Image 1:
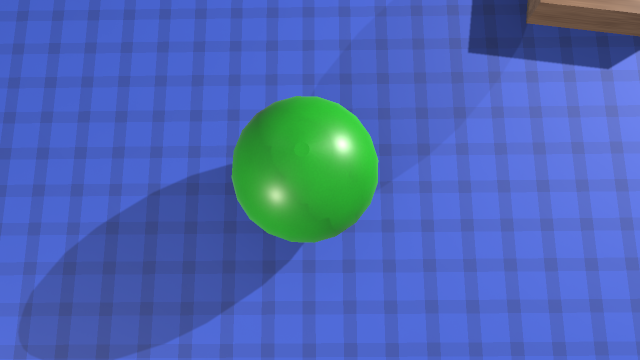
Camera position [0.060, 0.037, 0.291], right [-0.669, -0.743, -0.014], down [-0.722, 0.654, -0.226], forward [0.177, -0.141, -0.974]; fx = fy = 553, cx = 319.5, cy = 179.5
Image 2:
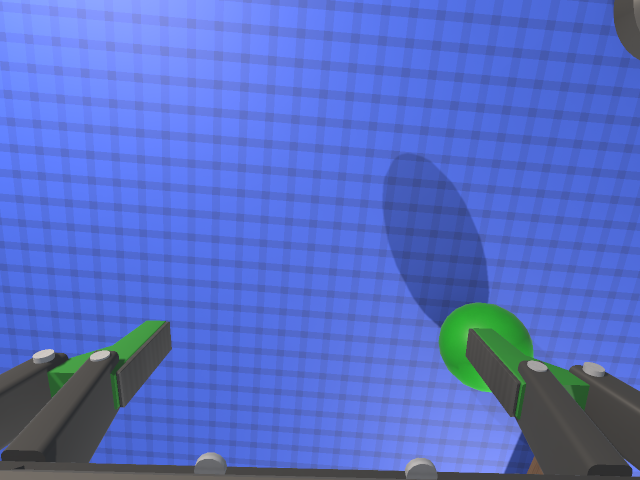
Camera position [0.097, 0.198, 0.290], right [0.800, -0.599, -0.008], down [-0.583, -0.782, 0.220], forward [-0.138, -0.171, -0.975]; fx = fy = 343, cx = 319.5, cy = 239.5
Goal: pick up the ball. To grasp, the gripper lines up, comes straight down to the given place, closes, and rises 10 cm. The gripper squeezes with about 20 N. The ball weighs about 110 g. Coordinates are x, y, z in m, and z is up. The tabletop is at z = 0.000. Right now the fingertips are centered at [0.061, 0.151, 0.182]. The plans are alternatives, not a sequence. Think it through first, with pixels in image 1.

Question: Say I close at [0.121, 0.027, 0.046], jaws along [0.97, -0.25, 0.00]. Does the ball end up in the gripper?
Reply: Open fingertips: [205, 98] and [304, 295]
Their height above the table: 0.046 m
Way in: clear.
The fingers overlap it by 0.016 m from their tips.
They meet a corner or a slope.
That's too steep for friction to hold.
Answer: No.

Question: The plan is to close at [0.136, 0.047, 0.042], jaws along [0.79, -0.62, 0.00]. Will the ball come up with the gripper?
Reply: Open fingertips: [199, 94] and [203, 314]
Their height above the table: 0.042 m
Way in: clear.
Between the pads: nothing. They close 0.009 m to the side of it.
Answer: No
